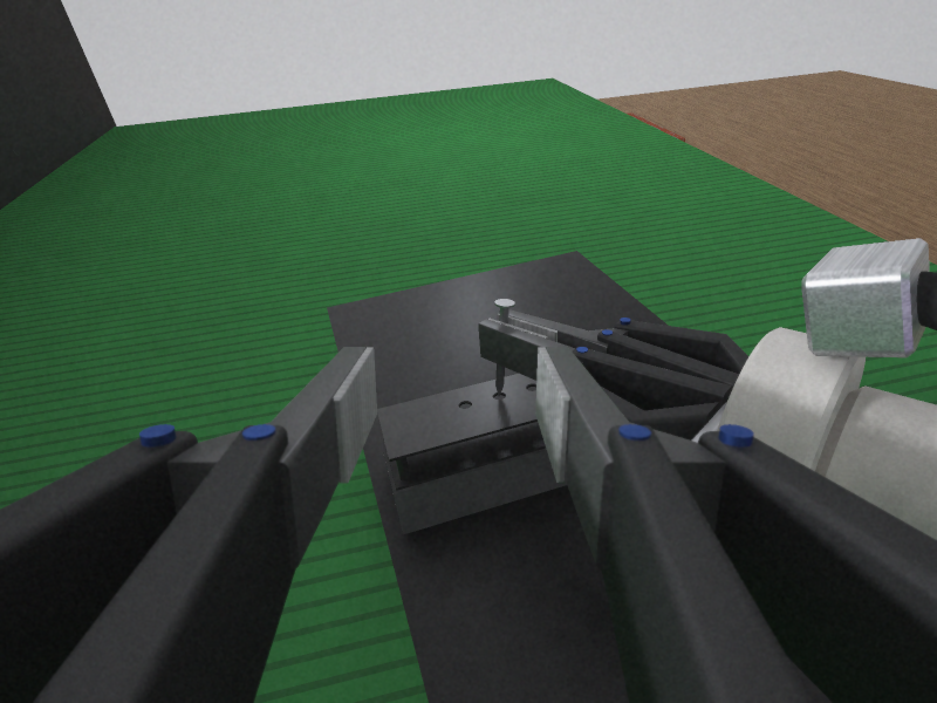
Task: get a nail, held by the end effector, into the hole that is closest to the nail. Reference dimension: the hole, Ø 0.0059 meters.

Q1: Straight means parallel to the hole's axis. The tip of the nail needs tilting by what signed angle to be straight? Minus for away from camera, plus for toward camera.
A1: -3°
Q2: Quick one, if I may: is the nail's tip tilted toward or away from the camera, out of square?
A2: Toward
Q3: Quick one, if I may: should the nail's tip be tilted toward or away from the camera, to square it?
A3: Away
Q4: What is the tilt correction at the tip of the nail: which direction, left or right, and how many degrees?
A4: Right, 7°
